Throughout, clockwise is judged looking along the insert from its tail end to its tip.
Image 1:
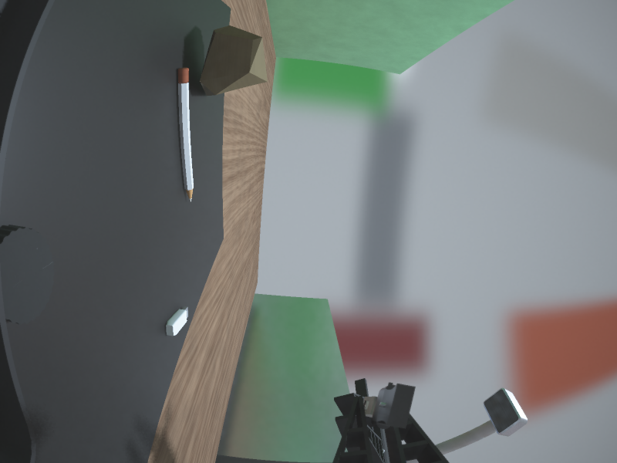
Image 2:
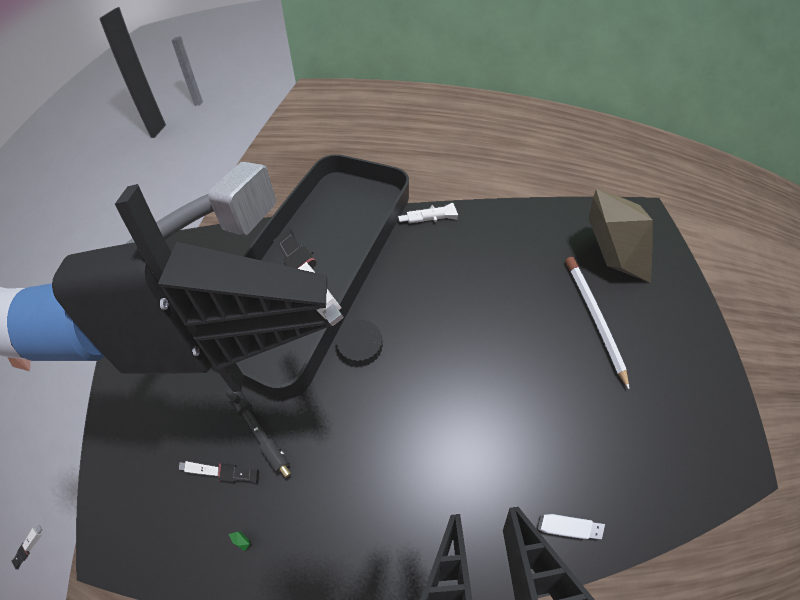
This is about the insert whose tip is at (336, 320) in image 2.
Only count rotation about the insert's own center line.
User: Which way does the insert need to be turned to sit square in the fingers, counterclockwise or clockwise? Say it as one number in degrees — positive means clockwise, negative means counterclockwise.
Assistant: -20
